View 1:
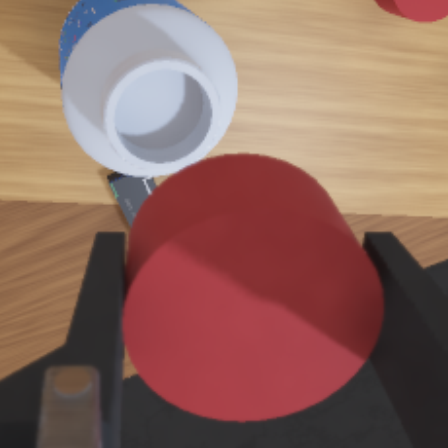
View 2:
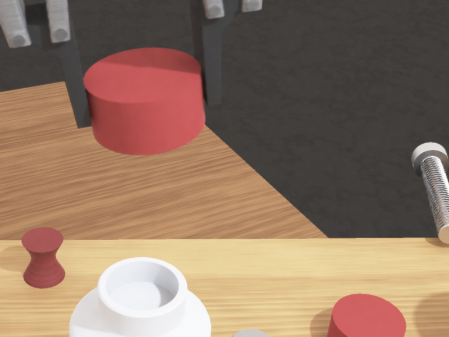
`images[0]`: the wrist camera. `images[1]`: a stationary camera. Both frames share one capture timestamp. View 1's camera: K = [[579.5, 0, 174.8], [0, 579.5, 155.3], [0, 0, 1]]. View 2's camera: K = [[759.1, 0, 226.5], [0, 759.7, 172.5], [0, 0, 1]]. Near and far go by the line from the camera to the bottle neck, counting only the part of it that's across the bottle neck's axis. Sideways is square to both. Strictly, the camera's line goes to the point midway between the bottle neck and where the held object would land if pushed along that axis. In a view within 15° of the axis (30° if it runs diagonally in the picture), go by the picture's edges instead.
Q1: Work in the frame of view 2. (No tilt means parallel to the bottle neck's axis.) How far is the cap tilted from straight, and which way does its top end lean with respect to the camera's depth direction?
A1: 1.6 degrees, top end toward the camera
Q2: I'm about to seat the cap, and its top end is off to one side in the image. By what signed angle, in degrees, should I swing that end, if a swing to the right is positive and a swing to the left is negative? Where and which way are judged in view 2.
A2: 8.6°
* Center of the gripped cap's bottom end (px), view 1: (235, 252)
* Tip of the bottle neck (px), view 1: (163, 117)
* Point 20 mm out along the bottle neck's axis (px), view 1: (174, 137)
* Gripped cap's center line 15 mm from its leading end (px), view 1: (246, 293)
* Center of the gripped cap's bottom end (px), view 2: (149, 124)
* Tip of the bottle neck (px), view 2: (142, 284)
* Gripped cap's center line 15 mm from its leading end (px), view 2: (145, 93)
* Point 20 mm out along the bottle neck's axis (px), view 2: (143, 252)
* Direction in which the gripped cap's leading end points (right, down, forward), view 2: [0.06, 0.82, 0.57]
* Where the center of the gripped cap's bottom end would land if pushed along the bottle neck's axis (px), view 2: (142, 284)
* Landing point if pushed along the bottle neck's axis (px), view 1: (163, 117)
